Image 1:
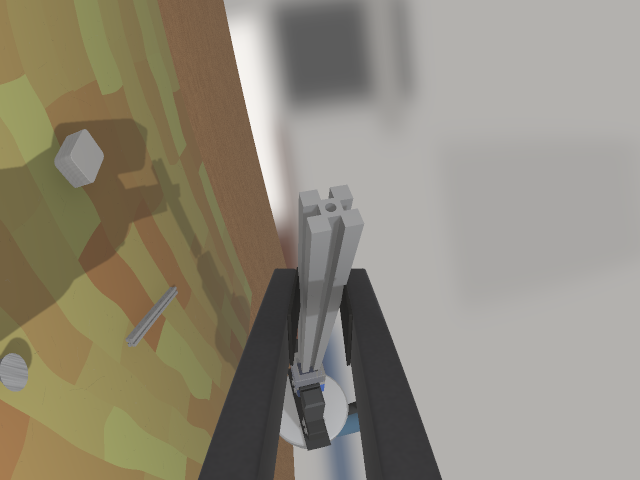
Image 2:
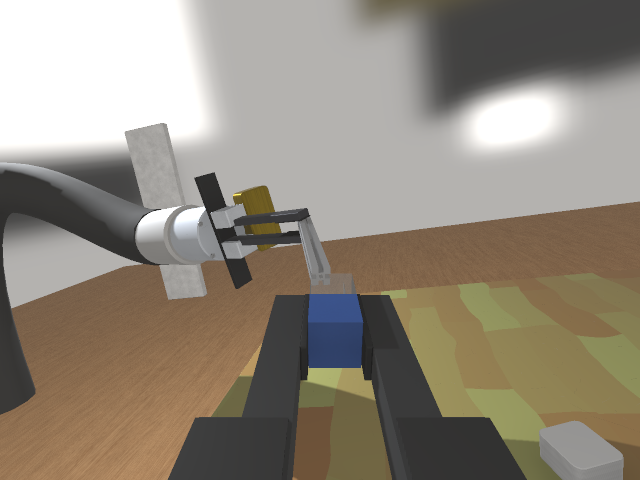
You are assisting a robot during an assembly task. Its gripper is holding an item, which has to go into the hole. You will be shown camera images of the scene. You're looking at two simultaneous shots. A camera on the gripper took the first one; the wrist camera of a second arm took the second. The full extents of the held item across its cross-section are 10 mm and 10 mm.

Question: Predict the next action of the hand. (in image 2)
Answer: Swing the item's tail end 7° right, pivoting on its tip. Shift the item 4.8 mm right. Then guide it straight in.
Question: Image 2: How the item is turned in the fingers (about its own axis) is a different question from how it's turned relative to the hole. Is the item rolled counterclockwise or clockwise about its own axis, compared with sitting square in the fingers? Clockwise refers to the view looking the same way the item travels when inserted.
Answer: counterclockwise
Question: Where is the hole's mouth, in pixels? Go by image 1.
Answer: x=306, y=364
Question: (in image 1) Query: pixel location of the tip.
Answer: x=308, y=362
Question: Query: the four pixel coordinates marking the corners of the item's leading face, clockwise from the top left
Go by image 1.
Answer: x=298, y=356, x=315, y=352, x=319, y=369, x=302, y=373
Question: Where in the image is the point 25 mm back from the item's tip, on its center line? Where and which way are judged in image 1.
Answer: x=310, y=352
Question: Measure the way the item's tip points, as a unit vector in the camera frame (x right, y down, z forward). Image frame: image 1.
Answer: [-0.06, 0.55, 0.83]
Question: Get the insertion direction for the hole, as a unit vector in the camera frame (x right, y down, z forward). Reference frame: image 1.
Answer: [-0.02, 0.65, 0.76]
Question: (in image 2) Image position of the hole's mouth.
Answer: x=331, y=291
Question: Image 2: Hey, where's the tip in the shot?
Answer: x=321, y=276
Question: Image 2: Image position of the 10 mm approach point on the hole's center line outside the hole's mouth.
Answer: x=330, y=282
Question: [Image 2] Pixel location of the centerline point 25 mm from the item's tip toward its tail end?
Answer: x=315, y=259
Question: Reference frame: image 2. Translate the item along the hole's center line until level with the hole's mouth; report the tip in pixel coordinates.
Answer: x=321, y=290
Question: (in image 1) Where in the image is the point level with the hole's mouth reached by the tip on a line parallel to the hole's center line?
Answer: x=309, y=371
